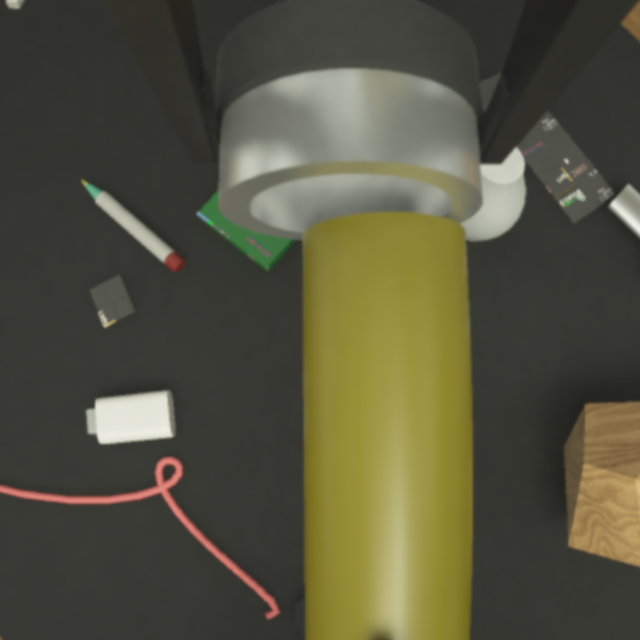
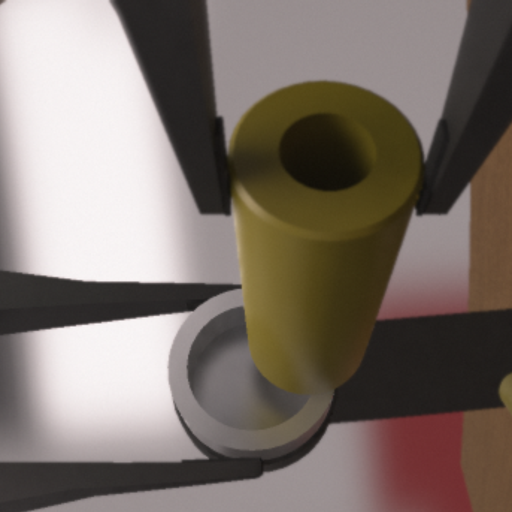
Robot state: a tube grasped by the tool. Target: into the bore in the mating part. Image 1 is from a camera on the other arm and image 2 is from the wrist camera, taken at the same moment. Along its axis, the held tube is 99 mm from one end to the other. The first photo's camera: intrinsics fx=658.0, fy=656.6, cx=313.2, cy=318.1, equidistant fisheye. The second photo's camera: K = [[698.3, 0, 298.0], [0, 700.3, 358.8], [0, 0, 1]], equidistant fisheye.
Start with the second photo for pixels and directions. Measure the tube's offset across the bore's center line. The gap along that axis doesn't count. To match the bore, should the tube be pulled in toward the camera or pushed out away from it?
Pulled in
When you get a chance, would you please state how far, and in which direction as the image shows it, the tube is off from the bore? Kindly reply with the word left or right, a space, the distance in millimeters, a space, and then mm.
right 17 mm
